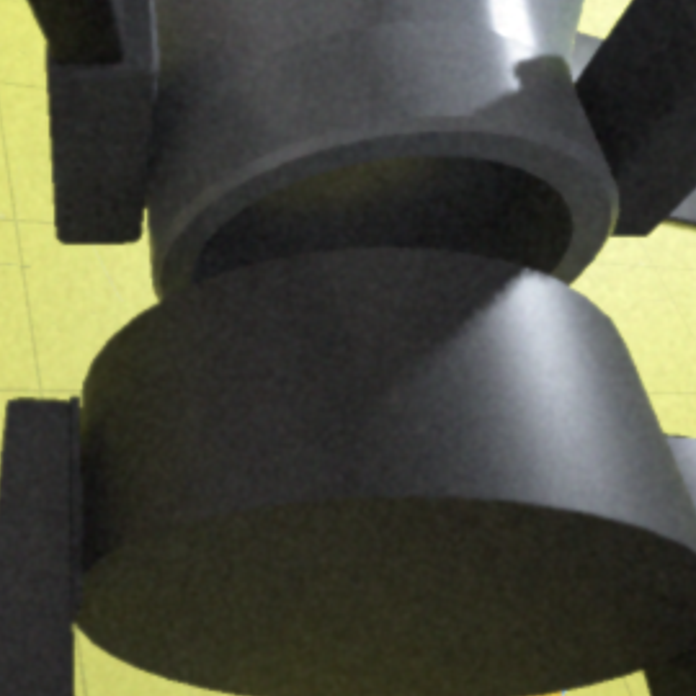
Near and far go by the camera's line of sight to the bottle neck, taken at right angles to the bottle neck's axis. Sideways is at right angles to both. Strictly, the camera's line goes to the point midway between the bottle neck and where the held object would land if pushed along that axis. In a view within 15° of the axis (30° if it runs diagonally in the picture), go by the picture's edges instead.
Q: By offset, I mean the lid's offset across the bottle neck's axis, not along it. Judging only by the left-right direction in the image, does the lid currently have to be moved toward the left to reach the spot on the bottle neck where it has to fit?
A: No
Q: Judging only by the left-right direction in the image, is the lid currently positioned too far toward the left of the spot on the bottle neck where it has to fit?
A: Yes
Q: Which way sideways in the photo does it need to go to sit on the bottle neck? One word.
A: right
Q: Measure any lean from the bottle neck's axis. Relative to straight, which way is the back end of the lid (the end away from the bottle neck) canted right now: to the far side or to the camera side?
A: Camera side
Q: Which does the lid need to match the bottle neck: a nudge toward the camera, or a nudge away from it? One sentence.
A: It needs a nudge toward the camera.
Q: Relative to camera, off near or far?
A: Far
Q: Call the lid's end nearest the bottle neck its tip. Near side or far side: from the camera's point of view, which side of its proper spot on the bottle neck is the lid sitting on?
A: Far side
